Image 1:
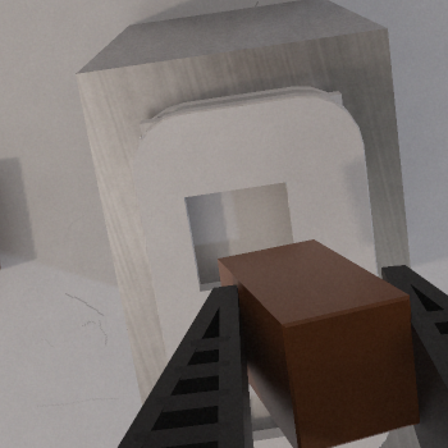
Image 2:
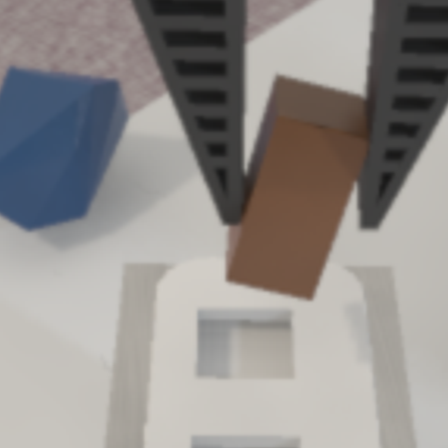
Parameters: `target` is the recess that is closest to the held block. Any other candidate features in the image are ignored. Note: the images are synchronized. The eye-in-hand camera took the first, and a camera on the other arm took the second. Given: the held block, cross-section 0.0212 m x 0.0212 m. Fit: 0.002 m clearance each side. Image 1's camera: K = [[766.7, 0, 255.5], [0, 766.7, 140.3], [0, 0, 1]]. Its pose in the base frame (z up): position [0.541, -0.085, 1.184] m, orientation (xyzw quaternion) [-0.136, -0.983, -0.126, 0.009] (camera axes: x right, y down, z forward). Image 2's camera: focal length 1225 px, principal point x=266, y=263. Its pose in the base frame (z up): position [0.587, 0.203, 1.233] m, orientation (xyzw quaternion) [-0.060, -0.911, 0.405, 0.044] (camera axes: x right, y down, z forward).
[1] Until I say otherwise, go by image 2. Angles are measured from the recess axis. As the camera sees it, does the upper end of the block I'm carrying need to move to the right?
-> No
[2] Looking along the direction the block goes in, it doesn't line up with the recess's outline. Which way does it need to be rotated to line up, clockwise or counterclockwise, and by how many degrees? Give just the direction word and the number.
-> counterclockwise 2
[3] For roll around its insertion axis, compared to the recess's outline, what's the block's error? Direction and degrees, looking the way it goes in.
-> Clockwise 2°
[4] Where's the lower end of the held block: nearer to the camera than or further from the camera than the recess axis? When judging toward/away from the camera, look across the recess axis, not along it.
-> Nearer
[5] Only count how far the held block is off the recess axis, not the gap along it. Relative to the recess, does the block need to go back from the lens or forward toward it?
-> Back from the lens, 2.7 mm.
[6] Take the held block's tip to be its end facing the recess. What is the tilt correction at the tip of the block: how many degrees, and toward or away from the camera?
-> 8° away from the camera
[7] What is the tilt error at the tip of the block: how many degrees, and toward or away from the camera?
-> 8° toward the camera
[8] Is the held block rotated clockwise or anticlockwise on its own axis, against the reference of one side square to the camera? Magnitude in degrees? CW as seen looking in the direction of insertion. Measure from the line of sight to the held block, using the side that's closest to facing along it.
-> 11° anticlockwise
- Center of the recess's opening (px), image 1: x=242, y=237
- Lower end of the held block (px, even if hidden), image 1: x=272, y=296
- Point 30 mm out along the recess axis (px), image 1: x=247, y=290
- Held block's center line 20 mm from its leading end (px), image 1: x=303, y=326
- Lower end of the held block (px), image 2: x=268, y=267
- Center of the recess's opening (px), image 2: x=245, y=342
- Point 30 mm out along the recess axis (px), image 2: x=247, y=256
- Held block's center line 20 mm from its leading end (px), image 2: x=291, y=198
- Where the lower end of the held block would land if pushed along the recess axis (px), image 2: x=264, y=350
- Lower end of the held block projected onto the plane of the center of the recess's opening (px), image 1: x=263, y=245
